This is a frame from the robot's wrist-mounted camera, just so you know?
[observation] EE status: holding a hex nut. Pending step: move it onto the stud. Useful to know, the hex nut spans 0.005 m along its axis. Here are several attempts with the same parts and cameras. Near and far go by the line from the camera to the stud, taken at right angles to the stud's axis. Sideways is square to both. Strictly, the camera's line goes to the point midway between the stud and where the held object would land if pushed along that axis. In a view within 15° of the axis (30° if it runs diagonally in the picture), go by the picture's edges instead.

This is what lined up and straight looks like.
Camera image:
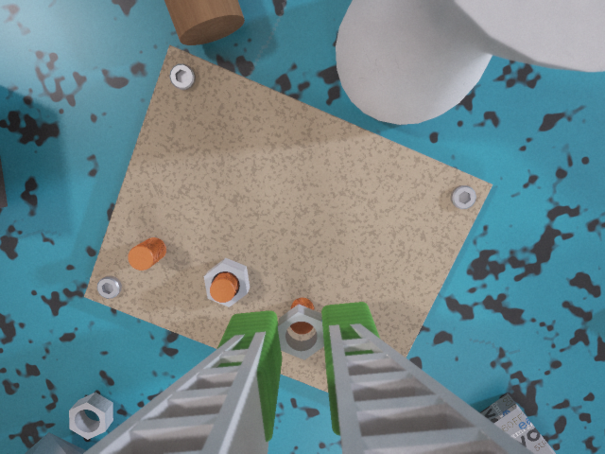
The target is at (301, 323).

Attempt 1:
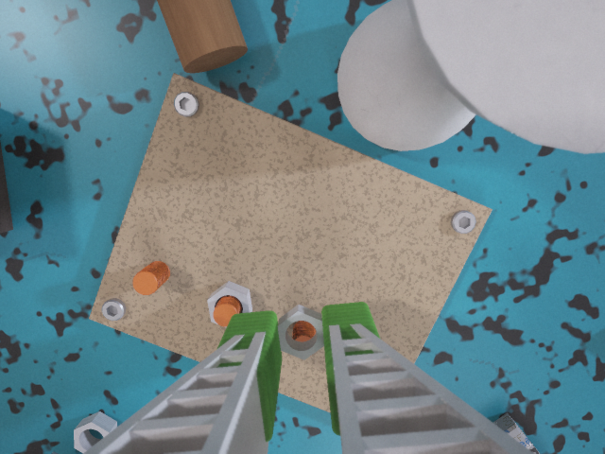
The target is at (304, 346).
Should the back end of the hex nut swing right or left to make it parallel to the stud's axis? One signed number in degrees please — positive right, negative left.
0
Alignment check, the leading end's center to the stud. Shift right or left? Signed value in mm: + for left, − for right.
-0.7
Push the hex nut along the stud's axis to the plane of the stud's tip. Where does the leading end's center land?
(301, 323)
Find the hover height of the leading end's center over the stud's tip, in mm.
2.3

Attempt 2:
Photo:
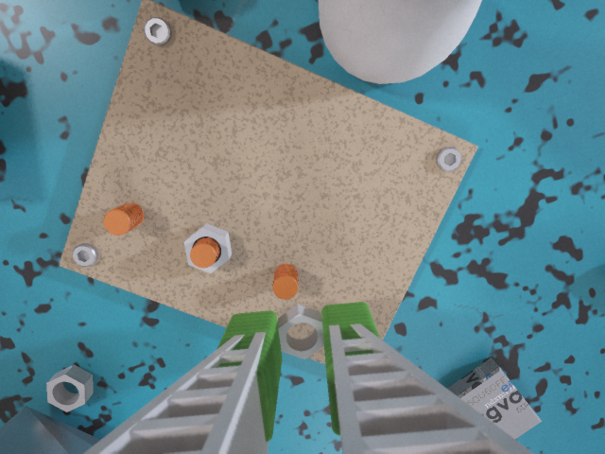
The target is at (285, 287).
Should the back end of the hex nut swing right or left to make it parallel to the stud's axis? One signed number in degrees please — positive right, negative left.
-3
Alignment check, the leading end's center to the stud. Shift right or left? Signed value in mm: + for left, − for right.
3.4
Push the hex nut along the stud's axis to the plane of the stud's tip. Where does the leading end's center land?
(300, 321)
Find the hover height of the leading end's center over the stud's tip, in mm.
2.0

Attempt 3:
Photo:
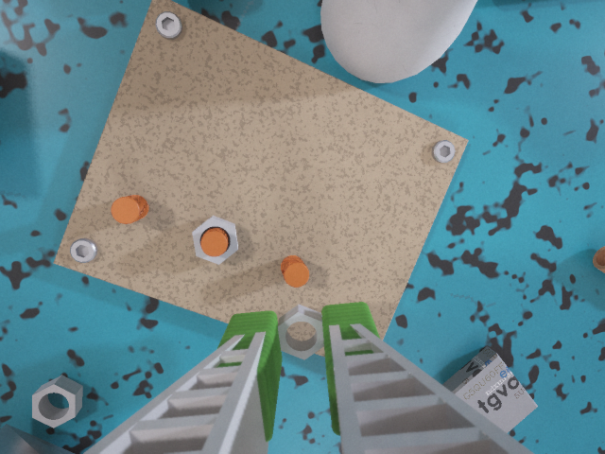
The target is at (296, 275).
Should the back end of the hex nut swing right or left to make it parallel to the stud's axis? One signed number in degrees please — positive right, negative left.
9
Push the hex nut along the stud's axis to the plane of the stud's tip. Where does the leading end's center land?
(300, 324)
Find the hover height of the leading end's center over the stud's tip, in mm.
1.7

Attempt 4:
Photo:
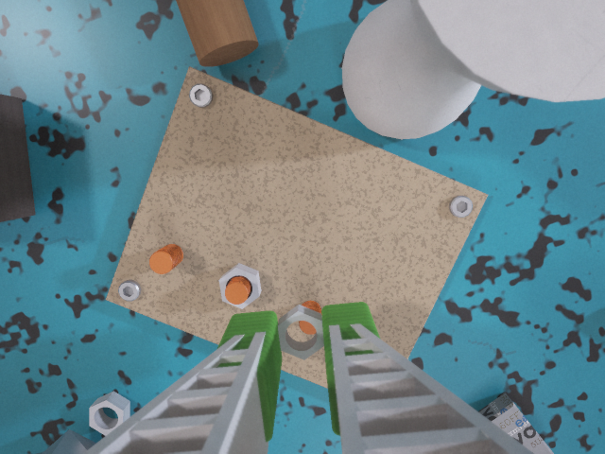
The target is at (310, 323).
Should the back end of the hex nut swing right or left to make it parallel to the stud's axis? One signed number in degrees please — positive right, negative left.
0
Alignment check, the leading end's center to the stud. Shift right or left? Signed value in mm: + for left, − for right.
-2.1
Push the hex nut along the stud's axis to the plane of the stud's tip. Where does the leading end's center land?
(302, 313)
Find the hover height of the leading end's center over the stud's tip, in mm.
8.6

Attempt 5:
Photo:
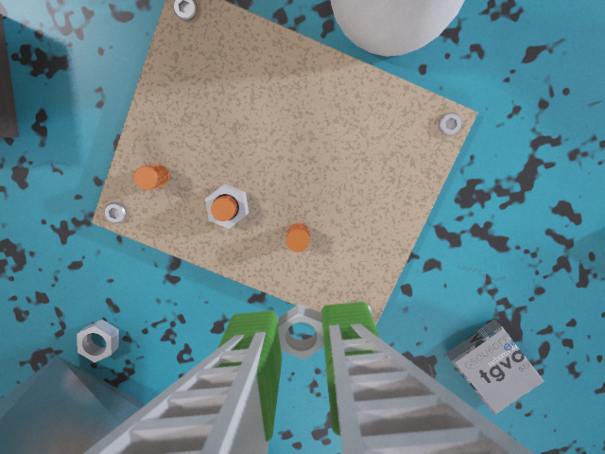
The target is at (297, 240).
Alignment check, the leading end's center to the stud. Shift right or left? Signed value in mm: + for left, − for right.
2.3
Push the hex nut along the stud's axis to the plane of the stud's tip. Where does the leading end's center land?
(302, 307)
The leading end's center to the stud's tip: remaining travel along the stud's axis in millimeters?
Can't tell exactly when looking along the axis: roughly 8 to 20 mm. A side view would settle it.

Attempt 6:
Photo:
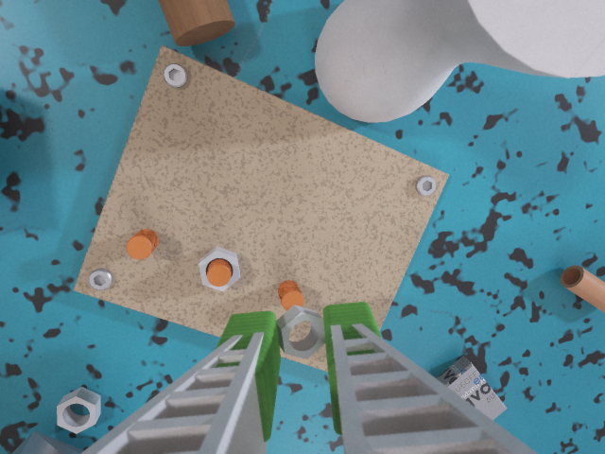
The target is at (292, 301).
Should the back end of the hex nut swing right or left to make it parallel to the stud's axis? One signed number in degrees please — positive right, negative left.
-10
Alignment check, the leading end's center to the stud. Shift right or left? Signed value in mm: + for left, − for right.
-1.2
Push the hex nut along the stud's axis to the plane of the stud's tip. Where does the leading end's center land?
(290, 307)
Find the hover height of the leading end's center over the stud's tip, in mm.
12.7

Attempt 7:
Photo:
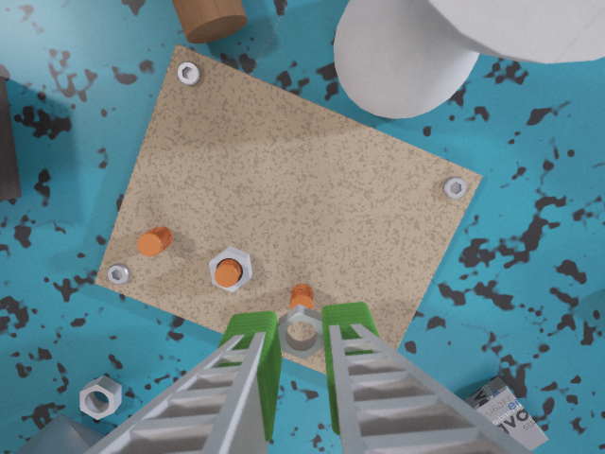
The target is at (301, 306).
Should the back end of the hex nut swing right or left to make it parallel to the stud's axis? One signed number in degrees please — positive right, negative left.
0
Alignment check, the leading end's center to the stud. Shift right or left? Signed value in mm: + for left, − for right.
0.2
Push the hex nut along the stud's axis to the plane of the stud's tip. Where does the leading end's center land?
(302, 313)
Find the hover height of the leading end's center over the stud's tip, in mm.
8.0
